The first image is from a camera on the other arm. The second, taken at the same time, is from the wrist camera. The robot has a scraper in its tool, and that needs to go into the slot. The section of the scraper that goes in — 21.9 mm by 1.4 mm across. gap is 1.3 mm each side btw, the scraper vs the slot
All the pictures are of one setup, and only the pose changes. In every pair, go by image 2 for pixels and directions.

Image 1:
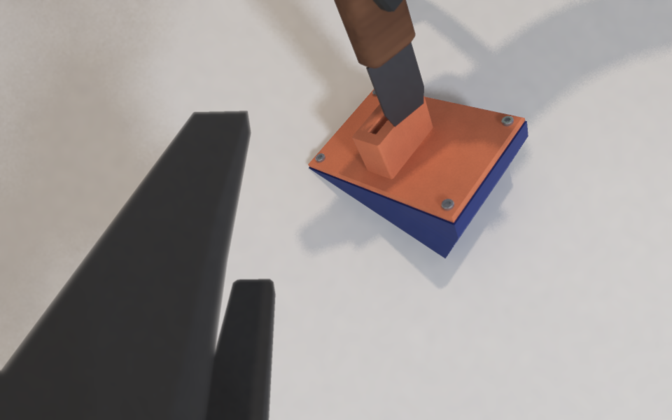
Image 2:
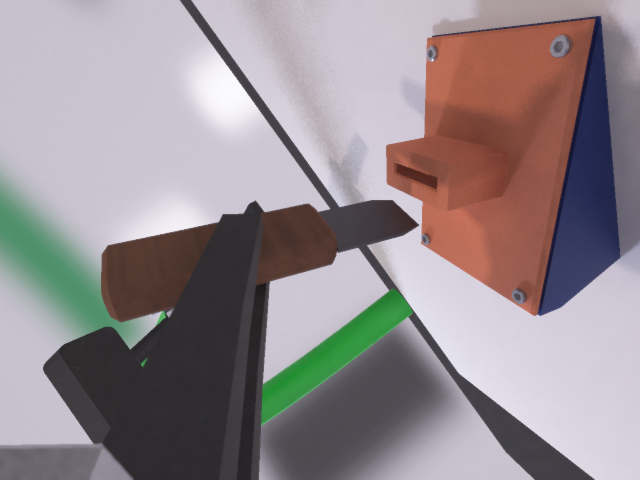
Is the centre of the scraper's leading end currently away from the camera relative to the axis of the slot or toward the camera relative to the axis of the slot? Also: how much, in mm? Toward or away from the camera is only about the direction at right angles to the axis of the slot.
5.6 mm away

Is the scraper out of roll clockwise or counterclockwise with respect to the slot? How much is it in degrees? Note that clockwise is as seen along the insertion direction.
13.4 deg clockwise

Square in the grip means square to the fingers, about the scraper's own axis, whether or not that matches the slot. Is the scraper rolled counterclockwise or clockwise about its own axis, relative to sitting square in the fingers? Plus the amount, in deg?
0.0 deg

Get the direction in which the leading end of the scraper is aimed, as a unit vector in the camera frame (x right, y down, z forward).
[0.91, -0.22, 0.34]

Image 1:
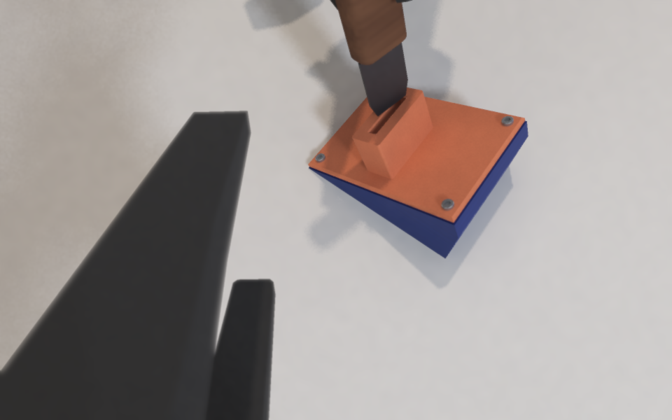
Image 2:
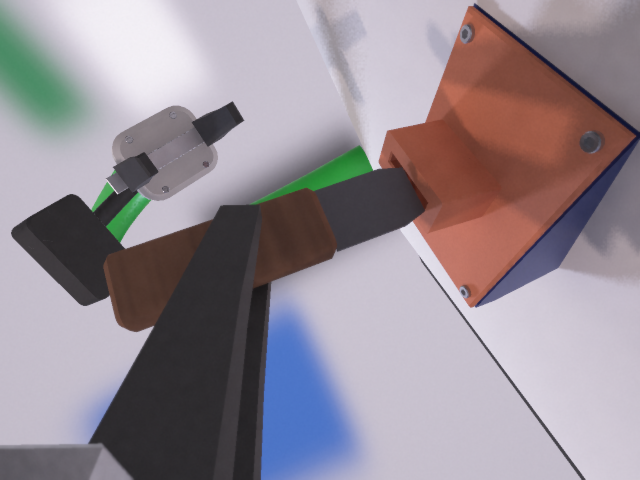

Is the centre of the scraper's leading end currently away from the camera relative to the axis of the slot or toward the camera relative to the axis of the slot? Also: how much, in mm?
3.8 mm toward

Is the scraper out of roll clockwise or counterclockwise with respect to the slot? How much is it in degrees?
14.4 deg clockwise

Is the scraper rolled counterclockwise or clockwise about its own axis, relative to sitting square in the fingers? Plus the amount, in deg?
31.1 deg clockwise

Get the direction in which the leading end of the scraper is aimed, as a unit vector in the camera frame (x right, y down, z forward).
[0.93, -0.34, 0.17]
